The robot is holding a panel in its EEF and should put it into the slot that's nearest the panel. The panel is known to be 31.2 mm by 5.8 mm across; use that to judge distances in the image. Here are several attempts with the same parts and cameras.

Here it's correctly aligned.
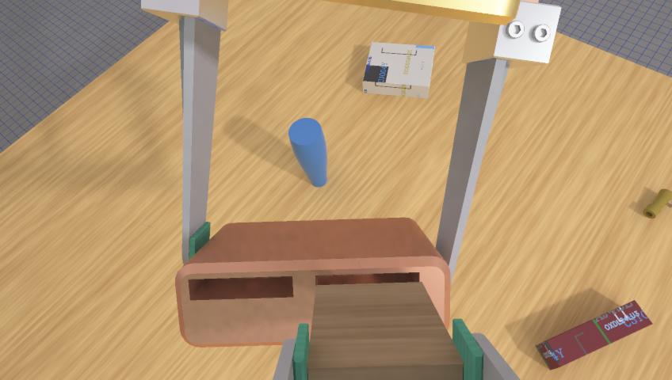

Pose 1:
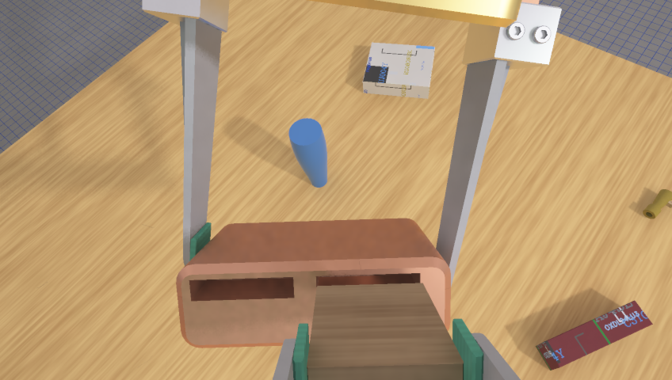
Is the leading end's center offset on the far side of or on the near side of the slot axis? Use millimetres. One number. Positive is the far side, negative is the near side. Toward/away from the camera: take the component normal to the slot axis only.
-0.1
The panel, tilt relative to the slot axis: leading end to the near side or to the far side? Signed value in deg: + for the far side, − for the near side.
1

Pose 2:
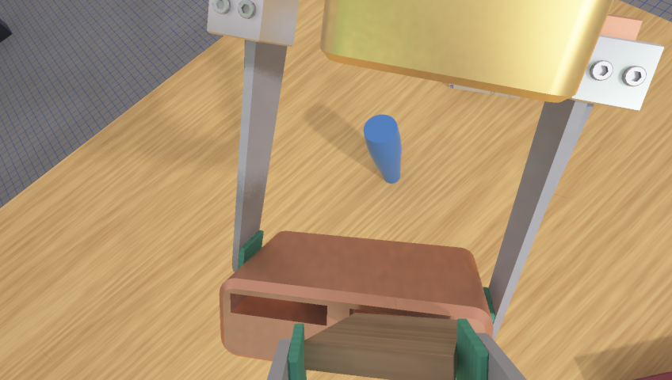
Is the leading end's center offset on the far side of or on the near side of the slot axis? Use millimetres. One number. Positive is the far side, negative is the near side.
-1.6
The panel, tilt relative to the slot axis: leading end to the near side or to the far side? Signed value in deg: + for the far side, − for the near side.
19
